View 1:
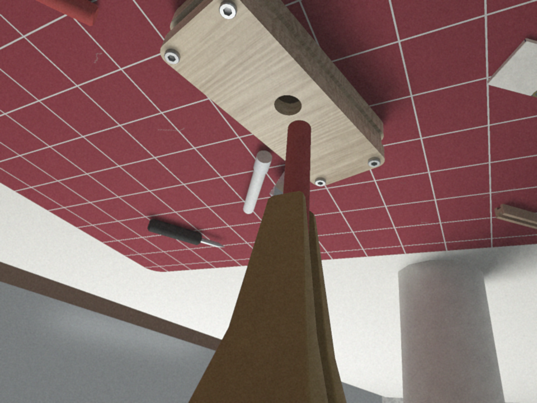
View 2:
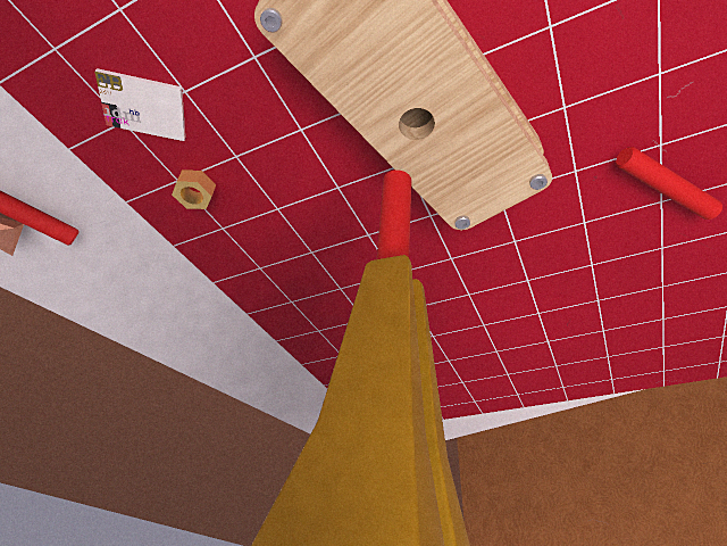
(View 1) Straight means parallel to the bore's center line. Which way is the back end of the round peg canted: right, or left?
It's canted right.
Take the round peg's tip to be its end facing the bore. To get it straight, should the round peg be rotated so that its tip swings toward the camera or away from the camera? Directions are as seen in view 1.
Toward the camera
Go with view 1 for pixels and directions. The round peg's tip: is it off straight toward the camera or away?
Away, by 5°.
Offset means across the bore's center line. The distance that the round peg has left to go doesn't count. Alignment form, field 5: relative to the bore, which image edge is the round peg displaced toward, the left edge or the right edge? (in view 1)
Right edge
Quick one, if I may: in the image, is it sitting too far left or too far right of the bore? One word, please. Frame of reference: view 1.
right
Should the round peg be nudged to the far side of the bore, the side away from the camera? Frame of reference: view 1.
Yes
